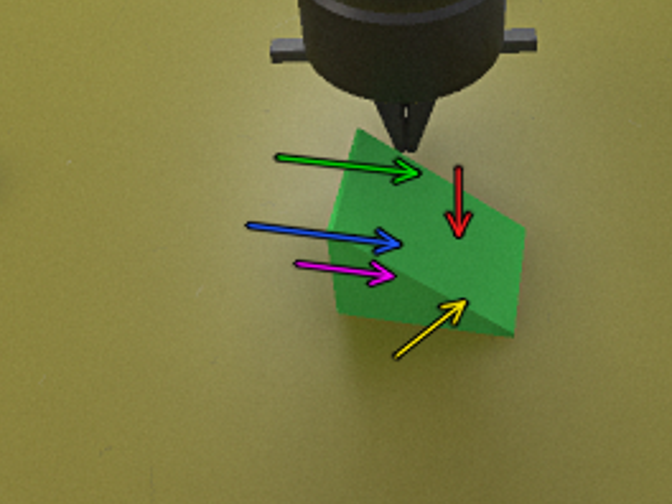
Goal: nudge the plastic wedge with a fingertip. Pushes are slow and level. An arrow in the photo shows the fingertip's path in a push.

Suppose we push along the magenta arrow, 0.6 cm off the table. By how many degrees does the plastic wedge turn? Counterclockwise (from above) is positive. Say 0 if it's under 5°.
17
